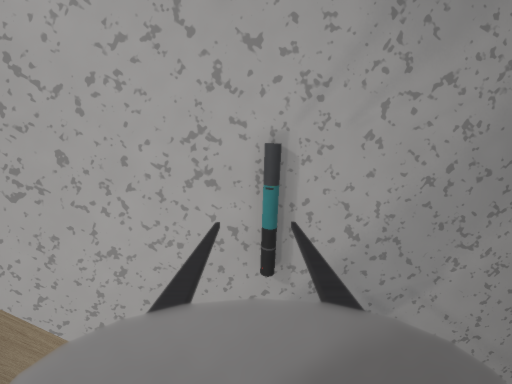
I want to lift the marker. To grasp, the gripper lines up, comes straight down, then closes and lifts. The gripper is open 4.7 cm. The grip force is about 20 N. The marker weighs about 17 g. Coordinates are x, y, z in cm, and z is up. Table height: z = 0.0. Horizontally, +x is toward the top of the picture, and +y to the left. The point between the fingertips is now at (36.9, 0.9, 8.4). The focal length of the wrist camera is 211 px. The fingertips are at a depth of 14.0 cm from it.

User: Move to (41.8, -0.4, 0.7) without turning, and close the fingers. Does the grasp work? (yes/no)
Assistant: yes

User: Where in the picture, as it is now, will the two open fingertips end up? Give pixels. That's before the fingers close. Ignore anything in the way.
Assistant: (244, 146) and (293, 145)
